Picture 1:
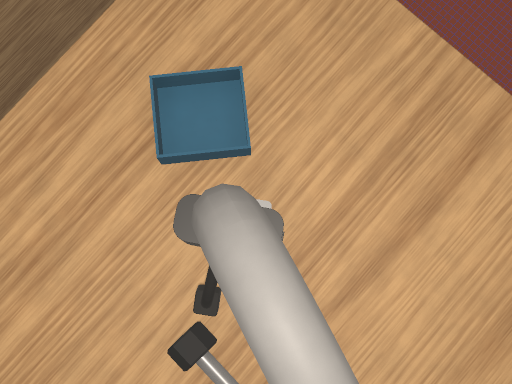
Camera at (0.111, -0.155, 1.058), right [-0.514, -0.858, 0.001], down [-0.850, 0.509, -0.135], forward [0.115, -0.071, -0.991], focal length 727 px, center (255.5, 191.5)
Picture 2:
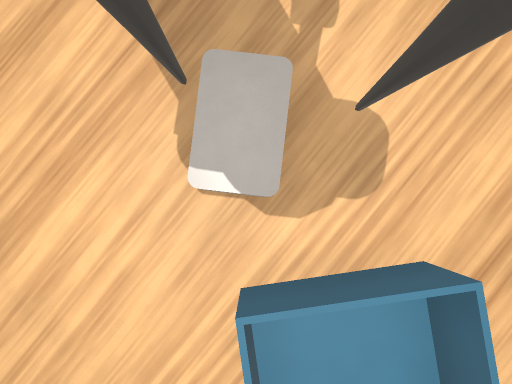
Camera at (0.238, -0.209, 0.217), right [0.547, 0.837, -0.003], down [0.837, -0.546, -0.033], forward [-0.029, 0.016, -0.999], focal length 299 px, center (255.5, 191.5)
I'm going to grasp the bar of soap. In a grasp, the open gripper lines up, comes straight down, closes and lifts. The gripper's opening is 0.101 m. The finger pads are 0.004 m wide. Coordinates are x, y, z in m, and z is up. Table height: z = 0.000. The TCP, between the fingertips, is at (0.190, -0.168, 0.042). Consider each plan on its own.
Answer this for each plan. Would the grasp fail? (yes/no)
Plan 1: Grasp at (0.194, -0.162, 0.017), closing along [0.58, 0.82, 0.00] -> yes
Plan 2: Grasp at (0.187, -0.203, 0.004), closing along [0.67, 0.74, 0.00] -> no
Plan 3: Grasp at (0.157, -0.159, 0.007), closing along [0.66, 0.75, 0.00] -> yes
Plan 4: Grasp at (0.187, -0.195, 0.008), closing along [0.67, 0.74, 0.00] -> no
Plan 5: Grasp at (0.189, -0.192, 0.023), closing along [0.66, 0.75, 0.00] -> no
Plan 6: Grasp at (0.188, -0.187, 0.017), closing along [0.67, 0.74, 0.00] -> no
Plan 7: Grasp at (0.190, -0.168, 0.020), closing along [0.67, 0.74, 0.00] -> no
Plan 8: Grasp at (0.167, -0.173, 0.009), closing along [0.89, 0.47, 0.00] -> no
